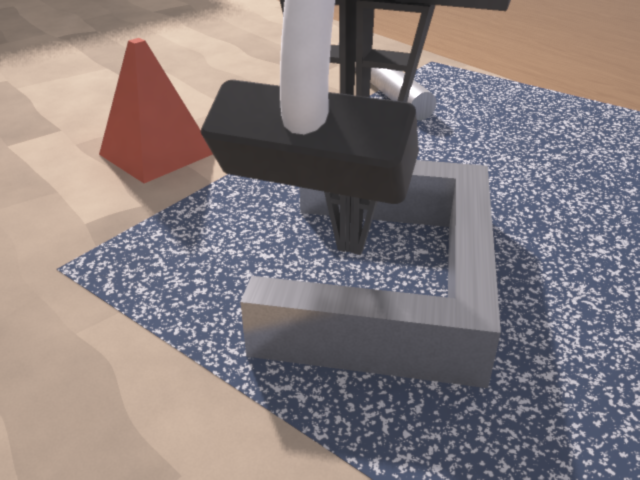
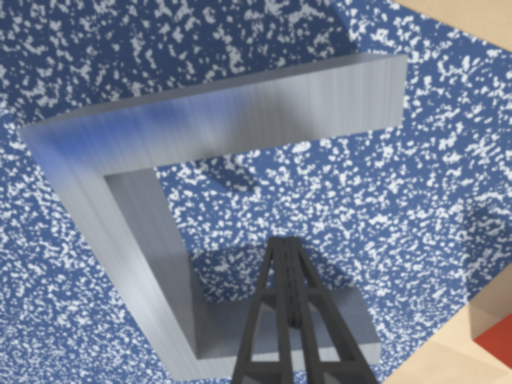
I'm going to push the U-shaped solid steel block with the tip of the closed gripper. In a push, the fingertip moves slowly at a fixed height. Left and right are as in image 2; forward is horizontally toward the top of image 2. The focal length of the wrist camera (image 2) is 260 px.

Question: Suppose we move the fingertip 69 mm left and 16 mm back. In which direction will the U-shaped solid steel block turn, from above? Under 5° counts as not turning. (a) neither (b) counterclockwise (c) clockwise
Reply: a

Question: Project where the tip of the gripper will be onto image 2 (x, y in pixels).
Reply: [131, 268]

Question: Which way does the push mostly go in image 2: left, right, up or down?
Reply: left

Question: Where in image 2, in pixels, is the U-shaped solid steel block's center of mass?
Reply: [217, 254]
